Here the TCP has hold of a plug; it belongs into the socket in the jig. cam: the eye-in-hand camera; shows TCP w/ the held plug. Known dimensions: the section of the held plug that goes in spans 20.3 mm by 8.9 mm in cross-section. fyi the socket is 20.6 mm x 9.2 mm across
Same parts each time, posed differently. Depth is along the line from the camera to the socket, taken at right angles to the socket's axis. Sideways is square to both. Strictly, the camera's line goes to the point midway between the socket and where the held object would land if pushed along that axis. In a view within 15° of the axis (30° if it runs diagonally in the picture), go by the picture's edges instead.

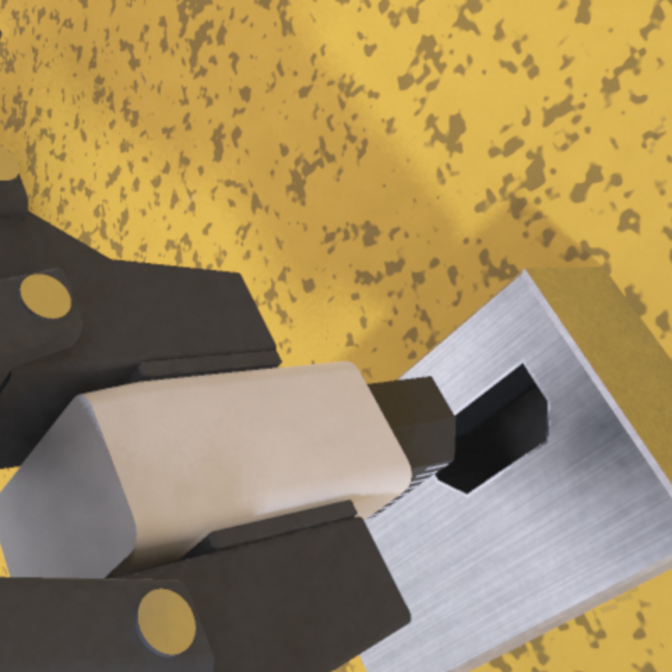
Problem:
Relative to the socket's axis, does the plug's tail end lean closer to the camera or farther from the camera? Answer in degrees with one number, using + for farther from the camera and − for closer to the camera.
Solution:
0
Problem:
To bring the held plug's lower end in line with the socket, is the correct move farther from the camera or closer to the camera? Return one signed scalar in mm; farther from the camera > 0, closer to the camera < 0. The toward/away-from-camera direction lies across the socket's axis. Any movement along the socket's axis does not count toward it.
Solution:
0.0
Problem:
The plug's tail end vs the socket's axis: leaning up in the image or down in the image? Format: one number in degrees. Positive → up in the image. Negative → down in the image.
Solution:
0
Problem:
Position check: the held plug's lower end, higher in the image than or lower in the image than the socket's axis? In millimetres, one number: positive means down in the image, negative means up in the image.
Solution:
0.0
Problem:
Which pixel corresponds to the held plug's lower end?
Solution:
(396, 454)
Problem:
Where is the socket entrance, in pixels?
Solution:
(486, 436)
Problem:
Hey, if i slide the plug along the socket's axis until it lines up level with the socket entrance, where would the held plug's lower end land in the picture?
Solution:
(486, 436)
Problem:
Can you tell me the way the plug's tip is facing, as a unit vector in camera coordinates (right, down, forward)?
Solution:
[0.79, 0.00, 0.61]

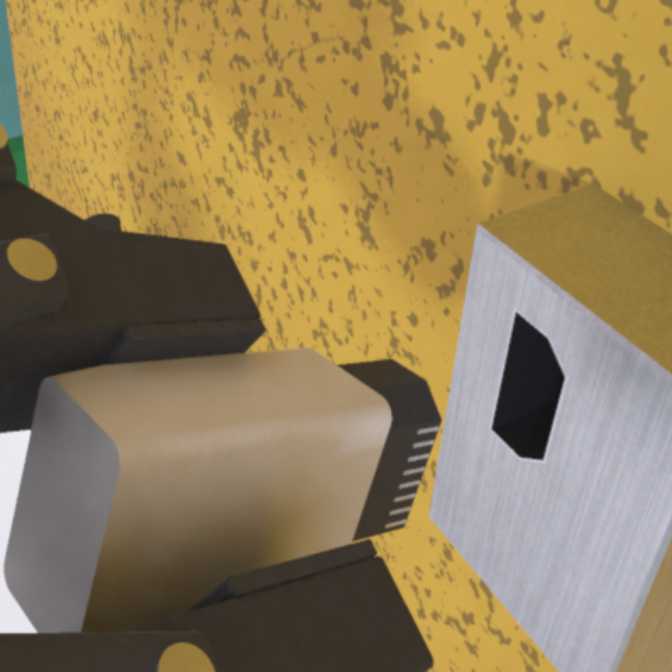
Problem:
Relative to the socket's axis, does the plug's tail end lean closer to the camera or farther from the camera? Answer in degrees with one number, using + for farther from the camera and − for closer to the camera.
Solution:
-23
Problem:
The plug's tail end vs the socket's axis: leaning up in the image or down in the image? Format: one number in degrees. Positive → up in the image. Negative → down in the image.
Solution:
8
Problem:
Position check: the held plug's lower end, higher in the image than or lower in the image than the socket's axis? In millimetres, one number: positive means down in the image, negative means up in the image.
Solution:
0.1
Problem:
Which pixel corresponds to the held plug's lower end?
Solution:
(395, 453)
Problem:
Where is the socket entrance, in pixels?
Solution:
(528, 396)
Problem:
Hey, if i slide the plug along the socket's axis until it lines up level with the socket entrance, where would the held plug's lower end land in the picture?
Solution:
(528, 397)
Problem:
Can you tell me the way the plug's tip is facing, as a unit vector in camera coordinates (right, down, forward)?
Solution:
[0.79, 0.00, 0.61]

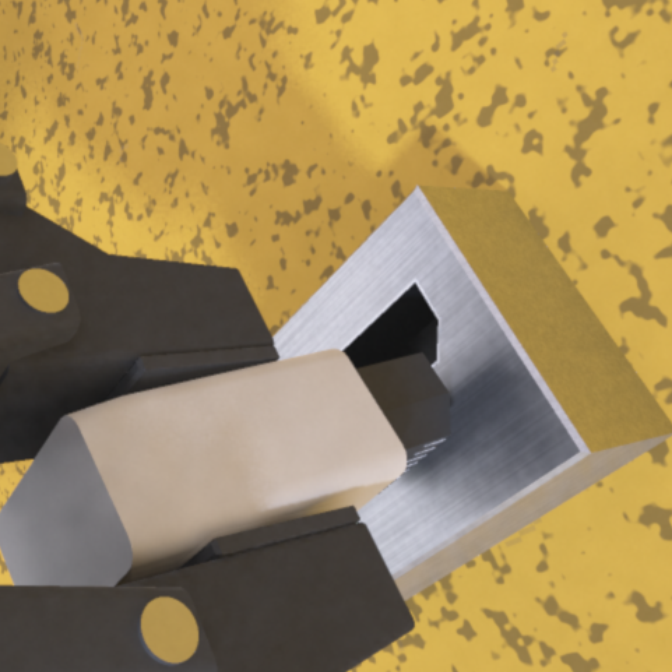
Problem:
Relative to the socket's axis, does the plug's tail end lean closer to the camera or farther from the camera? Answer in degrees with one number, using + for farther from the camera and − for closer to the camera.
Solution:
1
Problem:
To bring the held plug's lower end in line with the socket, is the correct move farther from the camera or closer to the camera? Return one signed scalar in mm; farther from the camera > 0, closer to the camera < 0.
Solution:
3.7
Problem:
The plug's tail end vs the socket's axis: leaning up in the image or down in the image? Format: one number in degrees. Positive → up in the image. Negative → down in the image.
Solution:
-5
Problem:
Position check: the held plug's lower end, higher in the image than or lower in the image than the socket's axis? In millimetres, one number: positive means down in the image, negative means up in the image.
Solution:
8.5
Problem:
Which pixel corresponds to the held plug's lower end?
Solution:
(394, 431)
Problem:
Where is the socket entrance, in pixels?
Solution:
(381, 360)
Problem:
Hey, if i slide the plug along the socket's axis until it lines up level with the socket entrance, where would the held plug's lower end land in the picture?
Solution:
(416, 427)
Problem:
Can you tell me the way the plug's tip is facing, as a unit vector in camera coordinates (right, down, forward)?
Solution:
[0.79, -0.10, 0.61]

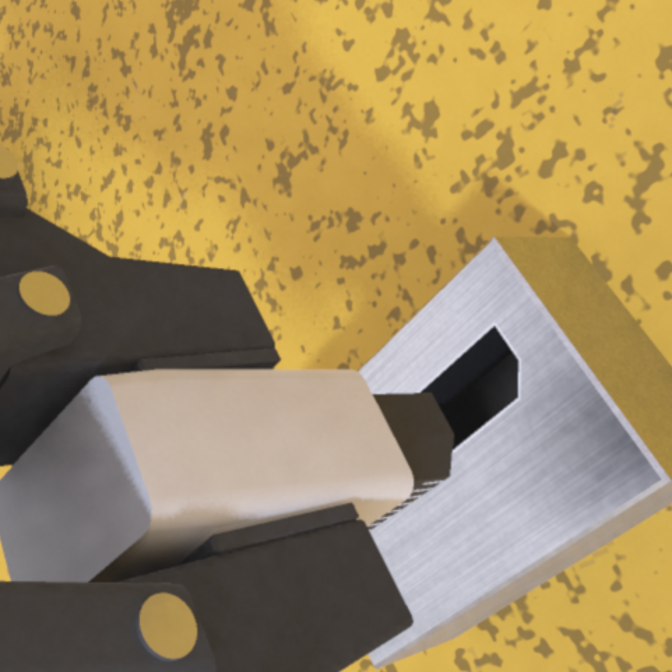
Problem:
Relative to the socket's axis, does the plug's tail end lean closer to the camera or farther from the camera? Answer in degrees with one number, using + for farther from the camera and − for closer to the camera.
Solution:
-4
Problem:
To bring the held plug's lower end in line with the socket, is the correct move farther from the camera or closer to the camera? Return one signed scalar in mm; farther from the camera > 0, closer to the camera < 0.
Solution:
3.2
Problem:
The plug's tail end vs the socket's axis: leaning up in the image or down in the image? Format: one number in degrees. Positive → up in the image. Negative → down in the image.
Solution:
4
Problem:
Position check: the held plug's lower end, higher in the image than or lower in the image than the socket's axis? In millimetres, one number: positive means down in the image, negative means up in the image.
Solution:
7.1
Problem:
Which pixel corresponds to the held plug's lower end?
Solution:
(390, 470)
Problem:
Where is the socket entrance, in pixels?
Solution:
(463, 398)
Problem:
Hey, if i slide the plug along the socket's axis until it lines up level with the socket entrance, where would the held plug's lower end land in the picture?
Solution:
(496, 448)
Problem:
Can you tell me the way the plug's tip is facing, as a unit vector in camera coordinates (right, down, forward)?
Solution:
[0.76, 0.08, 0.64]

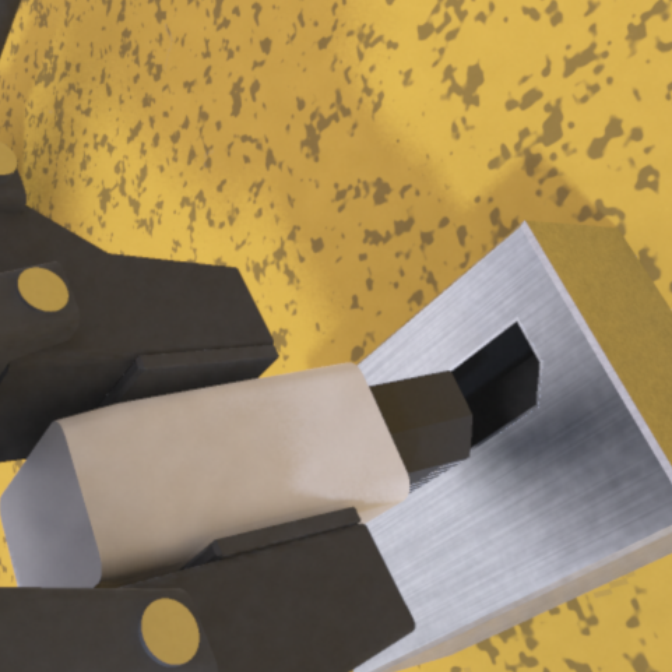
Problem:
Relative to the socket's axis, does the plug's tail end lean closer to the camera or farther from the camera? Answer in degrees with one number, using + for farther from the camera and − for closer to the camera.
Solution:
5
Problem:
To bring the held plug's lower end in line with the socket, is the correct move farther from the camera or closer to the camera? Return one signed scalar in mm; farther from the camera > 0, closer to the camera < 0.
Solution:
-1.2
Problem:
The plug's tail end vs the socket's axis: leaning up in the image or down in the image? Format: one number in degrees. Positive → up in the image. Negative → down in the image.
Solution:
-6
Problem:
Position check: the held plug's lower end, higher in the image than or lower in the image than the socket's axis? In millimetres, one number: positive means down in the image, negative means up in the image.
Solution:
4.4
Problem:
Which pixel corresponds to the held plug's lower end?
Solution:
(416, 443)
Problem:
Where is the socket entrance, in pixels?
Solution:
(475, 399)
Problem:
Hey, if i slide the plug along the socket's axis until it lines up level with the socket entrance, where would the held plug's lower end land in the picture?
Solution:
(472, 436)
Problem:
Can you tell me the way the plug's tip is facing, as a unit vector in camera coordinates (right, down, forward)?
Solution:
[0.86, -0.08, 0.50]
